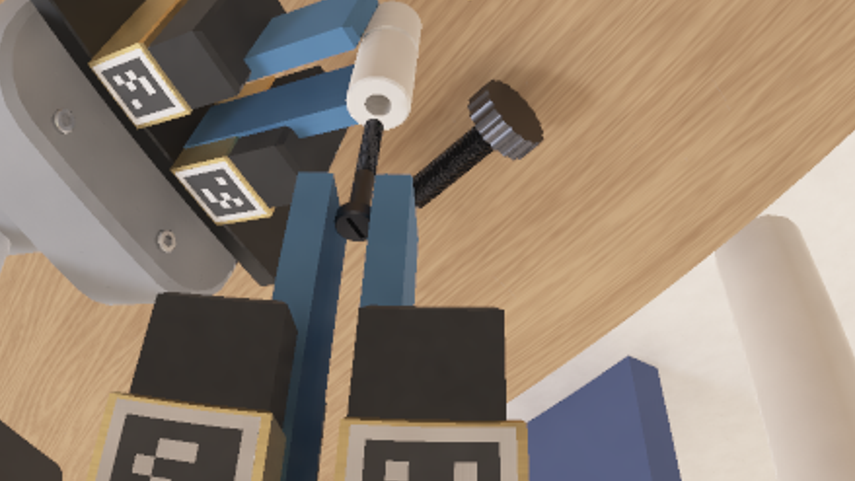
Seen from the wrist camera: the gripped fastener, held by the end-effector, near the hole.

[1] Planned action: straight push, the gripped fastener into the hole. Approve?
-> Yes. It's lined up and straight, so slide it straight in.

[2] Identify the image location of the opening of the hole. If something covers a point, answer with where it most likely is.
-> (378, 105)

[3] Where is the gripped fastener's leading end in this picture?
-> (374, 125)

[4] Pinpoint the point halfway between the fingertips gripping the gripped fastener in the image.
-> (361, 201)

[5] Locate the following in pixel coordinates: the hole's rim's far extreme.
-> (376, 115)

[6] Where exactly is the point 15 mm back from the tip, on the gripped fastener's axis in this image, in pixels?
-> (362, 191)

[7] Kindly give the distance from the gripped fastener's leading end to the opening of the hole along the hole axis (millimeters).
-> 5.4

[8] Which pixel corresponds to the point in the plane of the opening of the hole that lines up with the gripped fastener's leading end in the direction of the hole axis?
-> (378, 105)
